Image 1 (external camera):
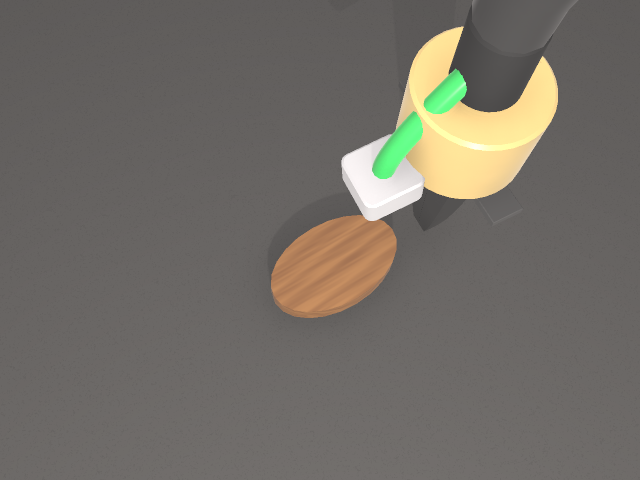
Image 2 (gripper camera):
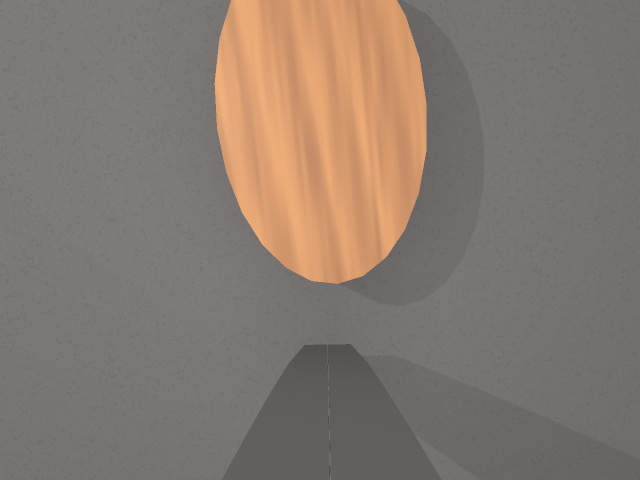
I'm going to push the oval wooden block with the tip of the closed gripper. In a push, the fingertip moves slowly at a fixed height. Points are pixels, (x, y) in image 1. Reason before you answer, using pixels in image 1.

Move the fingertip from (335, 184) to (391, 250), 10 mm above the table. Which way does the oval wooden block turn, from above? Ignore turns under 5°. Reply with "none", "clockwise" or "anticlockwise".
Center of mass: (334, 265)
Looking along the push, its line passes 43 mm left of the center of mass.
Pushing on the left turns it clockwise.
Answer: clockwise
